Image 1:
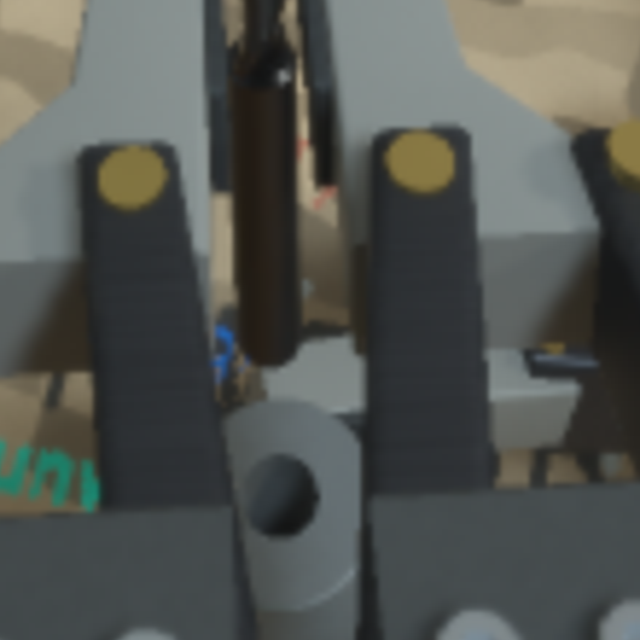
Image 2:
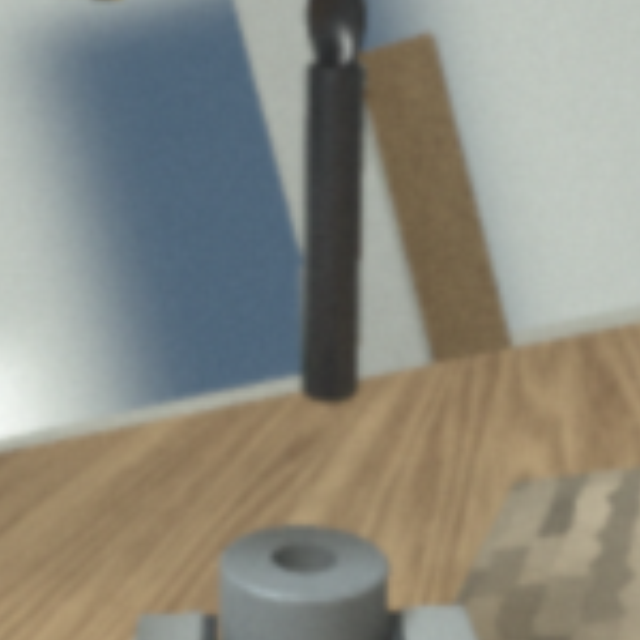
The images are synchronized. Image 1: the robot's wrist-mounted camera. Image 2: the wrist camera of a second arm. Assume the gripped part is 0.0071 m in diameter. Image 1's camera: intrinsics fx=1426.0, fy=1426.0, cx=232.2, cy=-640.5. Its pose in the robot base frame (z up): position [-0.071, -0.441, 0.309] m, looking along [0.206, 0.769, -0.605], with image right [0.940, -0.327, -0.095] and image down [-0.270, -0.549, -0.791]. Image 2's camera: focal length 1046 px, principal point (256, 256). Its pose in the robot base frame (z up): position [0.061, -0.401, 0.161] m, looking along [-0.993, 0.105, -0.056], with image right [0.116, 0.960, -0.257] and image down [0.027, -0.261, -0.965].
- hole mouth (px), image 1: (280, 495)
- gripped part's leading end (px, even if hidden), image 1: (269, 339)
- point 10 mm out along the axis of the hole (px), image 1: (276, 435)
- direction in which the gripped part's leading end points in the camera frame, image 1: [0.03, 0.93, 0.36]
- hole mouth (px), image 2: (304, 558)
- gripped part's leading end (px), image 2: (329, 395)
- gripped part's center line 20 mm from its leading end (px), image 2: (332, 233)
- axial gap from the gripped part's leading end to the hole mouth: 21 mm
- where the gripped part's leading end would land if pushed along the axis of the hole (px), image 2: (325, 559)
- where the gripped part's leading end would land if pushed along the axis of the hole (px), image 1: (278, 469)

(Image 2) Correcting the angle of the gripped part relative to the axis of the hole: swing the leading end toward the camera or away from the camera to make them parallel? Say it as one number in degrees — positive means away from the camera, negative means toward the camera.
-1.4
